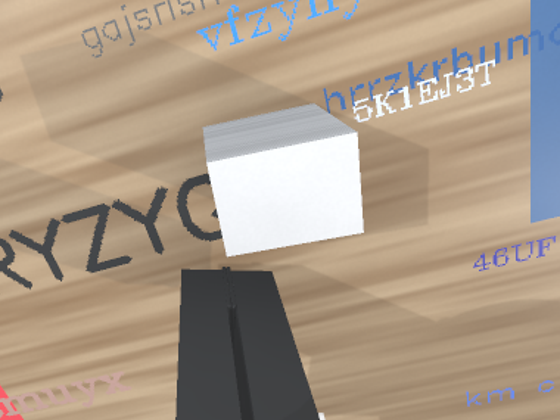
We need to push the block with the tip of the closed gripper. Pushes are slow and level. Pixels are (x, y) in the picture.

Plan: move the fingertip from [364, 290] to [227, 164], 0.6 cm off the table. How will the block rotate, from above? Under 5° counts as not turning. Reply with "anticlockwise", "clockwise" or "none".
clockwise
